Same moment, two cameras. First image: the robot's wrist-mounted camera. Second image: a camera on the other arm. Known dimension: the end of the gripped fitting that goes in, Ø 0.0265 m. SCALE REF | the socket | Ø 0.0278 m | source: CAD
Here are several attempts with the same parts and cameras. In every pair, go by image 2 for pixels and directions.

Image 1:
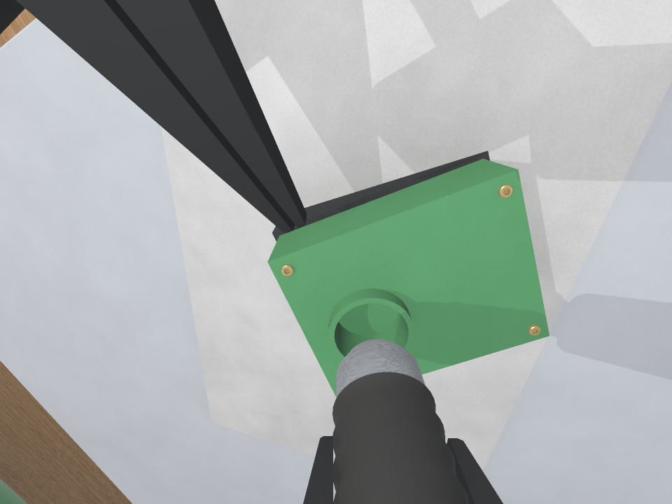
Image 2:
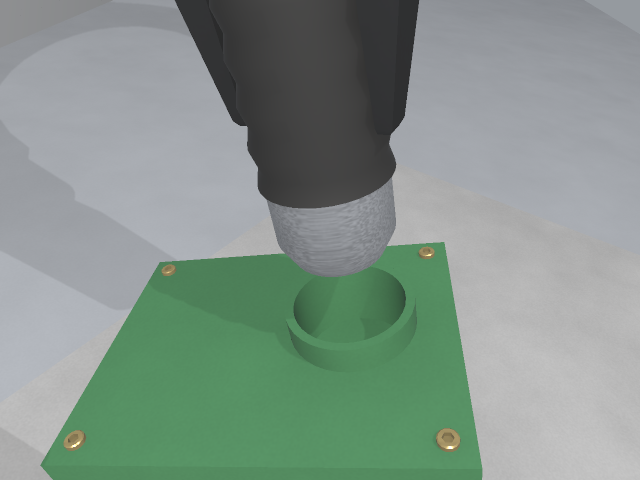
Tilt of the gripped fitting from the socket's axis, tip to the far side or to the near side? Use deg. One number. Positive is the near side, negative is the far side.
0
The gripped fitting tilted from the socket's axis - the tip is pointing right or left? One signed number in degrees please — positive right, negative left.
0

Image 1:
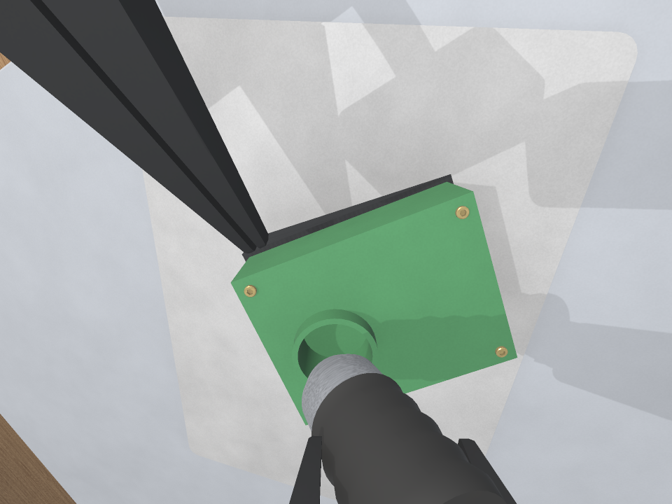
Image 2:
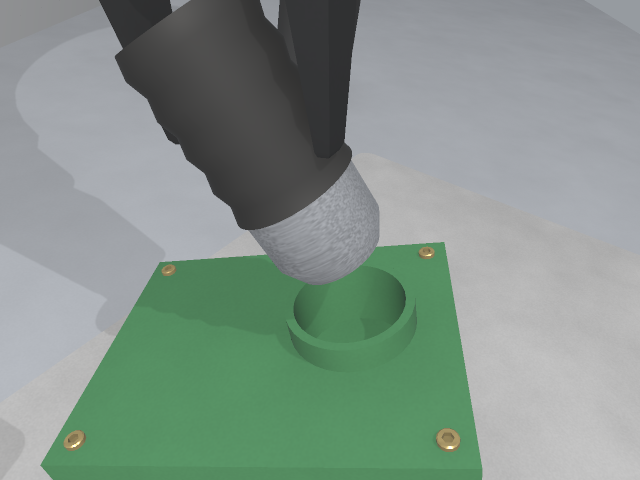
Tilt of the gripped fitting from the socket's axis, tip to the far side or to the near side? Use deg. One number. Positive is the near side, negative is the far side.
5
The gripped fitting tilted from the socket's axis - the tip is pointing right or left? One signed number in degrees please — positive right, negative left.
21
